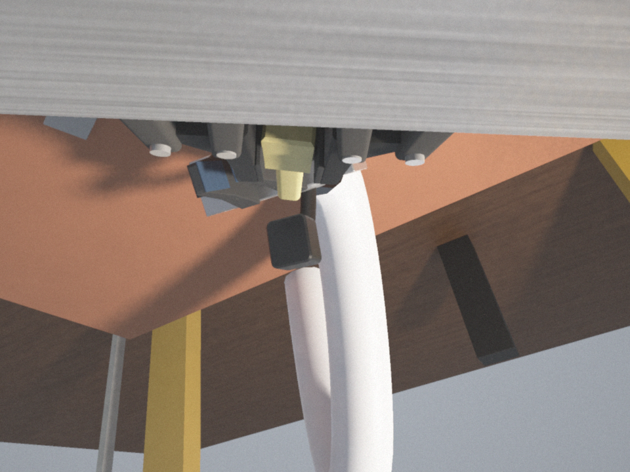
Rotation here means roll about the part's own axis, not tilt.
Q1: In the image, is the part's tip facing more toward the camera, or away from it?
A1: Away
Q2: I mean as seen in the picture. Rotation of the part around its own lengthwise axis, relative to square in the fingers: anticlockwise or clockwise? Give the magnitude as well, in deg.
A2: Clockwise, 5°
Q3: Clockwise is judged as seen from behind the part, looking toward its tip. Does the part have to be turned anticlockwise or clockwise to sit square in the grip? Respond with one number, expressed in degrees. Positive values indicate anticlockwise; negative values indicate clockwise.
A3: 5
